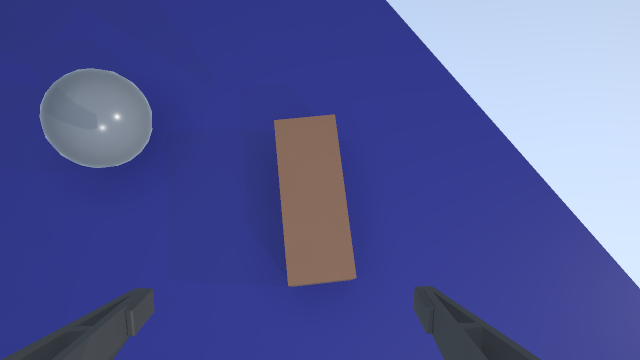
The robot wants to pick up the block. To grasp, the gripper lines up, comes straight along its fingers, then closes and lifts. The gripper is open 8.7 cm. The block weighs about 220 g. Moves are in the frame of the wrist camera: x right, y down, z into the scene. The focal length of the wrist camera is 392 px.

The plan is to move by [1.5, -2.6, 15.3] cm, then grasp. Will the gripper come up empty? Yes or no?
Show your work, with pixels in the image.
Open fingertips: [264, 198] and [384, 198]
Their height above the table: 2.8 cm
Way in: clear.
The fingers overlap it by 2.5 cm from their tips.
Width at the pads: 4.3 cm
Once gripped, the pads press on it head-on.
Weight: about 220 g
Center of mass: [313, 202]
The pads can hold that.
Answer: No
